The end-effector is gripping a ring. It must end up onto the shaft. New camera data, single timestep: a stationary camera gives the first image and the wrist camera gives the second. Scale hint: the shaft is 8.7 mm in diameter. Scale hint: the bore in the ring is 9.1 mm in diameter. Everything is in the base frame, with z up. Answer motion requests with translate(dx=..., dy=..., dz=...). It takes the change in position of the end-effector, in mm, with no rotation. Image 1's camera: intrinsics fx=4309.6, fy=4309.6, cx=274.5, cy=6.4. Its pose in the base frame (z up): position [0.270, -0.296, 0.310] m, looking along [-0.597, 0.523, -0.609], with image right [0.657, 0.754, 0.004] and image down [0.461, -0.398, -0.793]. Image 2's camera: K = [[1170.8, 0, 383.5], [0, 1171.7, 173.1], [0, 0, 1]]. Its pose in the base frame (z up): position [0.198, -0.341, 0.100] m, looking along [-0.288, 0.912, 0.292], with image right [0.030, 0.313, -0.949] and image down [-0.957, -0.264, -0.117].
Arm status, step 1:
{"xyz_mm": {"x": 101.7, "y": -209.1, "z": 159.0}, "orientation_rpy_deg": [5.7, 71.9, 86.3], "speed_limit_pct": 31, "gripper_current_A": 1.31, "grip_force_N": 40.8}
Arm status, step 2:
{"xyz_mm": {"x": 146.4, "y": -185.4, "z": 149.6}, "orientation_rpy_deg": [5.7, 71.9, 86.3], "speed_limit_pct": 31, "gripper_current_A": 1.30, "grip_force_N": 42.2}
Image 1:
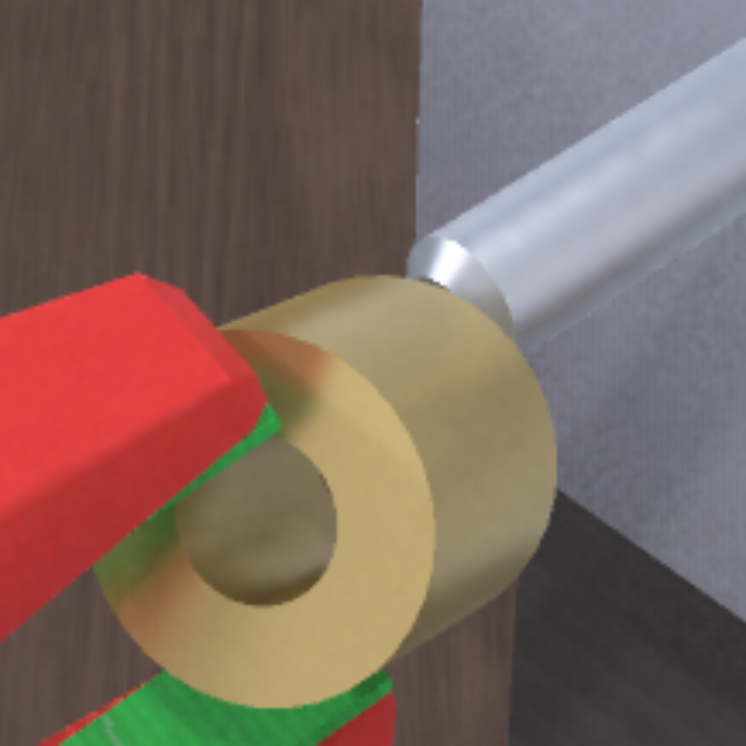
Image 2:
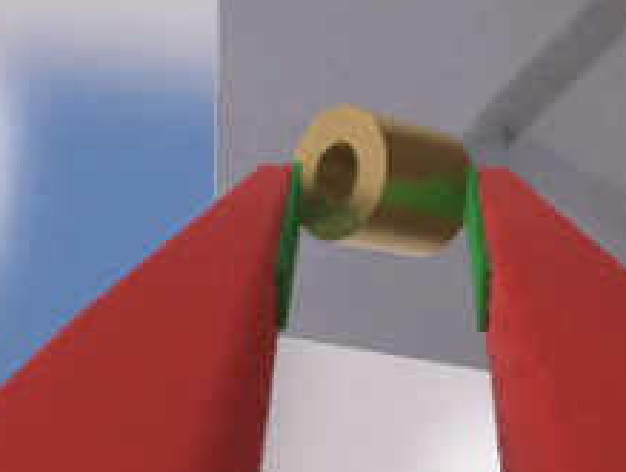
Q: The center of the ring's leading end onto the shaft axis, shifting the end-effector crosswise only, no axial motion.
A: translate(dx=-3.1, dy=-0.1, dz=3.6)
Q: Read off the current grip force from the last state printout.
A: 42.2 N
